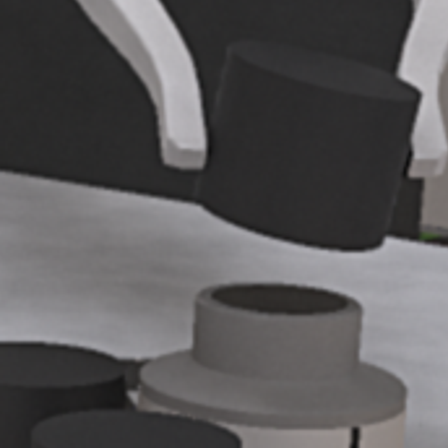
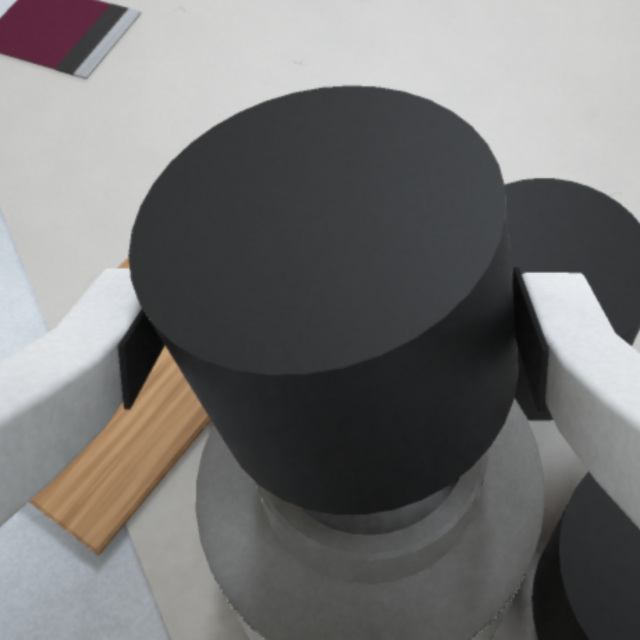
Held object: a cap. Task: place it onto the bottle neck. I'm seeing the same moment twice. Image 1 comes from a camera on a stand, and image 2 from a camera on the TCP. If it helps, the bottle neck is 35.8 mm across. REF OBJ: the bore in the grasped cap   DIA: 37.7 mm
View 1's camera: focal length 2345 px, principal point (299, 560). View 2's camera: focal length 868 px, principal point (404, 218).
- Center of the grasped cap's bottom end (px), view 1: (289, 219)
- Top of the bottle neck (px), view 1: (279, 299)
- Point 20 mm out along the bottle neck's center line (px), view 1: (285, 205)
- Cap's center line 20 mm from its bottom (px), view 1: (312, 126)
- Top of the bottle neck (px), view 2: (369, 434)
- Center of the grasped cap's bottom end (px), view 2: (365, 368)
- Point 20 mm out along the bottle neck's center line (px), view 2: (368, 374)
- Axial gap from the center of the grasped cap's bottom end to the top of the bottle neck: 17.4 mm
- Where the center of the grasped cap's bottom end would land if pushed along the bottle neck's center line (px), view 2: (367, 421)
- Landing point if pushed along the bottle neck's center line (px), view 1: (283, 301)
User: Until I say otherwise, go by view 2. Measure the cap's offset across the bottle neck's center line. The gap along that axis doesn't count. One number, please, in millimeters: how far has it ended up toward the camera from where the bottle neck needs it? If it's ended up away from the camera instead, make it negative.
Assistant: -2.2 mm
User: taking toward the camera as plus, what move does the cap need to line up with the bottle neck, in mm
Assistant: +2.2 mm
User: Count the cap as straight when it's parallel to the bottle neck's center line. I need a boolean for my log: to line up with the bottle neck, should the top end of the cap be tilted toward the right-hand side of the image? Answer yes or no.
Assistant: yes
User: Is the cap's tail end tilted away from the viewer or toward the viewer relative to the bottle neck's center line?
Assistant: Away
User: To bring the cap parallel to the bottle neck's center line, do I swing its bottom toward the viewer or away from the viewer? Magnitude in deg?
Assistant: 6 degrees away
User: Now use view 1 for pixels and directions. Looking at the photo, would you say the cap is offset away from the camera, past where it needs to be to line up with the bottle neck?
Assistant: No
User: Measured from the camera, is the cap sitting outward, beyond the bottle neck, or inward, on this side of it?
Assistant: Inward
